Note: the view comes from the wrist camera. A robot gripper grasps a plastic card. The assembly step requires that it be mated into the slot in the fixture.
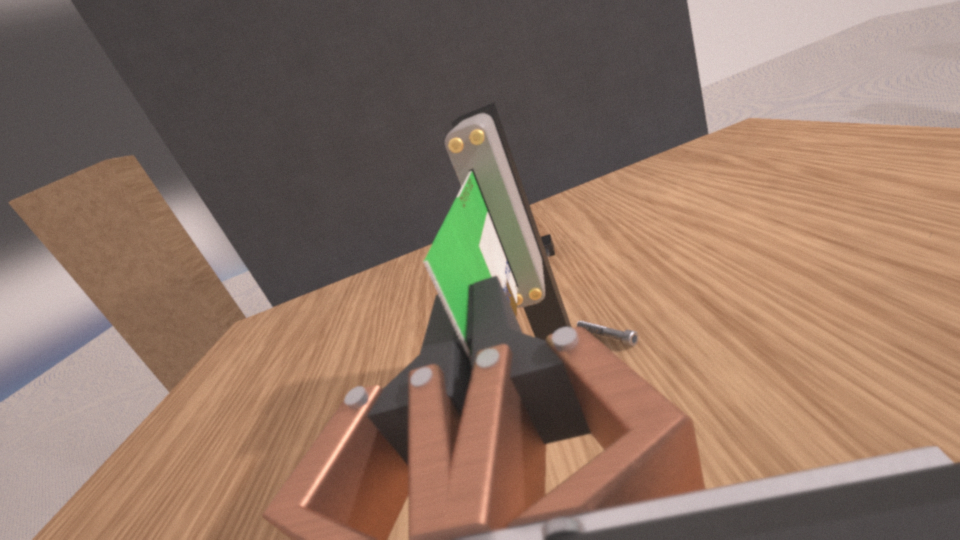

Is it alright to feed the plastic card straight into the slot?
Yes. It's lined up and straight, so slide it straight in.
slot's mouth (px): (495, 231)
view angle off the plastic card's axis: 20°
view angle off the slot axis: 21°
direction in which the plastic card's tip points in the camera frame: [0.09, -0.42, 0.90]
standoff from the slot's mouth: 1.5 mm
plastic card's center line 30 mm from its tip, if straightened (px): (489, 263)
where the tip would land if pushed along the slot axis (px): (495, 232)
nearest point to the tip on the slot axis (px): (494, 233)
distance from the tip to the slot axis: 0.0 mm
